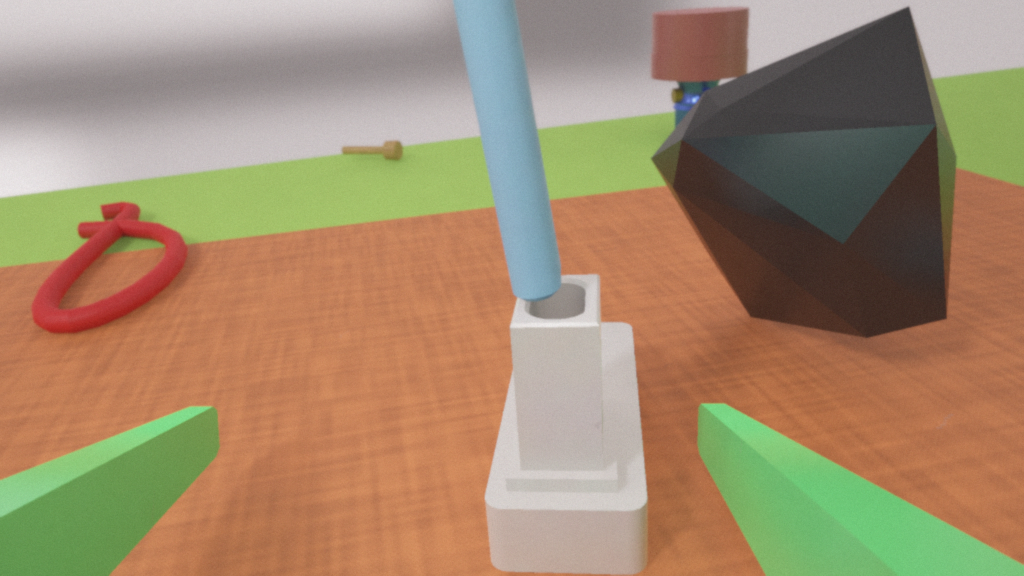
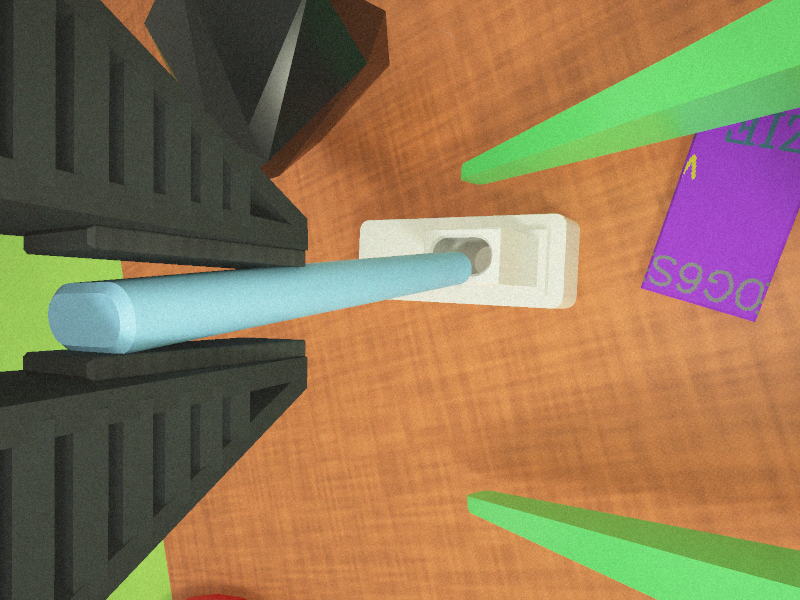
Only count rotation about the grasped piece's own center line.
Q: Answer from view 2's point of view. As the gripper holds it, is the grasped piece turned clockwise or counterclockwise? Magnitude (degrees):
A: 0°
